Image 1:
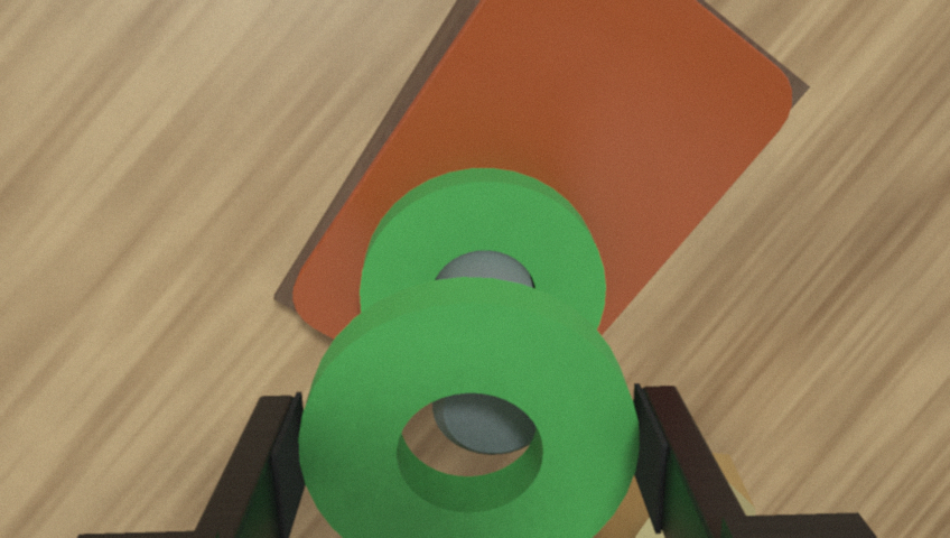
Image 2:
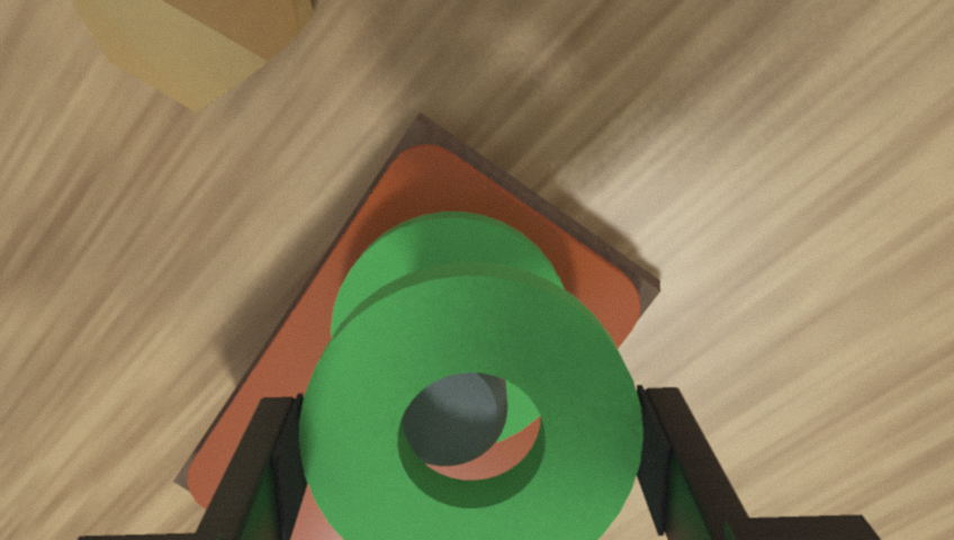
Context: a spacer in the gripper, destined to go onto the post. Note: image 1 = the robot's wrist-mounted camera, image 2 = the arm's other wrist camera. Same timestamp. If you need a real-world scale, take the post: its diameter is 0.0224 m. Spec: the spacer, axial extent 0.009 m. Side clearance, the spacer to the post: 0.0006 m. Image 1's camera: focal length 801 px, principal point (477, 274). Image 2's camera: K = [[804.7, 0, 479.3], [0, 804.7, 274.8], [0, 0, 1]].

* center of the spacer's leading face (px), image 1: (469, 420)
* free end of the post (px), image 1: (495, 410)
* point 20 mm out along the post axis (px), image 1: (504, 487)
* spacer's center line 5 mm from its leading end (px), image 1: (469, 438)
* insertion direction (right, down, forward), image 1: [-0.04, -0.43, 0.90]
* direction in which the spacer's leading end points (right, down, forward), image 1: [-0.03, -0.42, 0.91]
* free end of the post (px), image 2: (443, 412)
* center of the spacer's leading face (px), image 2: (471, 417)
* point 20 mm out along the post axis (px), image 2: (437, 465)
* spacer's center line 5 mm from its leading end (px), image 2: (471, 430)
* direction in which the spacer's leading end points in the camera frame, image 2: [-0.01, -0.25, 0.97]
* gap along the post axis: 2.5 mm
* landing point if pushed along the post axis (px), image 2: (471, 411)
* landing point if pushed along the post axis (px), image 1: (468, 412)
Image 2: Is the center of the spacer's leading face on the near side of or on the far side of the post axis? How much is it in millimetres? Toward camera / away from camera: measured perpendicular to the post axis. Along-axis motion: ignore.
near side, 0.5 mm
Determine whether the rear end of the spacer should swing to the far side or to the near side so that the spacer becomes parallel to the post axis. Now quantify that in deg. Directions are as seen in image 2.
near side, 1°
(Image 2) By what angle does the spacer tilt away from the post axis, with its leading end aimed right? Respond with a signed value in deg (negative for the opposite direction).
-1
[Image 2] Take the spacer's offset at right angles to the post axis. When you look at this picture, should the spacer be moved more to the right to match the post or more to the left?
left
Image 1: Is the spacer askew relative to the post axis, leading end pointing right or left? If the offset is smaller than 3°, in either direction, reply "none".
none
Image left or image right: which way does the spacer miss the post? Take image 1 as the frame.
Image left
